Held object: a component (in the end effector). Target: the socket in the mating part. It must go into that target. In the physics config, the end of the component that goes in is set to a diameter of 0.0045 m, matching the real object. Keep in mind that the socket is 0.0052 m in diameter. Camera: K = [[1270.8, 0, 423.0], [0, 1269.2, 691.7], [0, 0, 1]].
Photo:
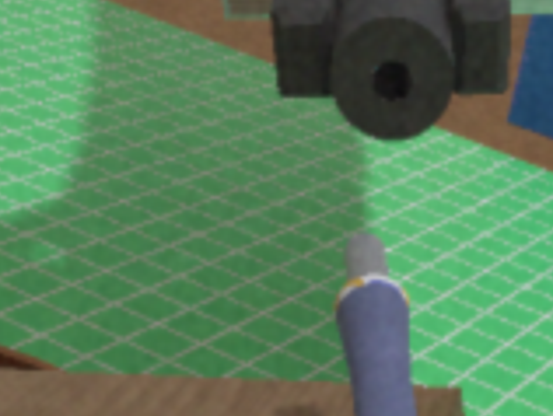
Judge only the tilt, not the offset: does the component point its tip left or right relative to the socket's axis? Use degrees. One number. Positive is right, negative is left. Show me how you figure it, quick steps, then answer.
Tip at [364, 250]
20 mm back along its center line: [378, 357]
If it were straight, that would be at [360, 358]
The difference has a component of 17.2 px right
At about 10.04 px/mm, that's 17.2 / 10.04 = 1.7 mm
Its back end leans asin(1.7 / 20) = 5° that way, so its tip points left
Answer: -5

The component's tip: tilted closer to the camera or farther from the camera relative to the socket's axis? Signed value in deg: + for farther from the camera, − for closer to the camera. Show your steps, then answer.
Tip at [364, 250]
20 mm back along its center line: [378, 357]
If it were straight, that would be at [360, 358]
The difference has a component of 1.7 px closer to the camera
At about 8.48 px/mm, that's 1.7 / 8.48 = 0.2 mm
Its back end leans asin(0.2 / 20) = 1° that way, so its tip points farther from the camera
Answer: 1
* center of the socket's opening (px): [392, 81]
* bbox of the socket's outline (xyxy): [372, 61, 411, 101]
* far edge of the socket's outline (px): [391, 101]
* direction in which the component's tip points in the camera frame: [-0.10, -0.76, 0.65]
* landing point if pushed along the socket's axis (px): [370, 82]
